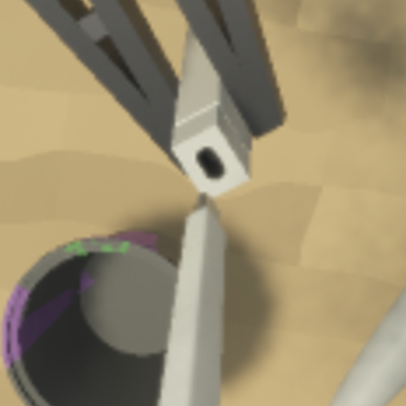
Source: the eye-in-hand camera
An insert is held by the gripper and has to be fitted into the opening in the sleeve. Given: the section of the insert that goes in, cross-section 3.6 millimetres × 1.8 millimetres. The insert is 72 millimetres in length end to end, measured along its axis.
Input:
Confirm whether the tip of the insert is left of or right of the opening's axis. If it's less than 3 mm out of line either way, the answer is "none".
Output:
none

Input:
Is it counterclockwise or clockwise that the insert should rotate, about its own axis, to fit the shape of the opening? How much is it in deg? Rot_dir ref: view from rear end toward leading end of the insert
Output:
Hard to tell from this view: probably between 18° clockwise and 11° counterclockwise. A closer look or another angle would help.

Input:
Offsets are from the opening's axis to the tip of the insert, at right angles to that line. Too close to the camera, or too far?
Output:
Too close.

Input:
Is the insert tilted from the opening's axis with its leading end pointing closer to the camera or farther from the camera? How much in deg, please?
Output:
1° farther

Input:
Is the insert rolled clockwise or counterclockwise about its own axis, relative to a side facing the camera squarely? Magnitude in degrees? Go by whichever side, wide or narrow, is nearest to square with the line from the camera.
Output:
Can't tell exactly from this view: somewhere between 20° counterclockwise and 50° counterclockwise. I'd look again from closer, or from another side.

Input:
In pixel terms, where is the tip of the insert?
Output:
[208, 206]

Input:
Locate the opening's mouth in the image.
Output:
[210, 163]

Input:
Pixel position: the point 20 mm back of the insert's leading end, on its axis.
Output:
[199, 302]

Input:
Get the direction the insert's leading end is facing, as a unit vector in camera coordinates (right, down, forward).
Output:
[0.03, -0.63, 0.78]

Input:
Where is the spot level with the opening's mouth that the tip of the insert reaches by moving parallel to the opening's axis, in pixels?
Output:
[212, 149]
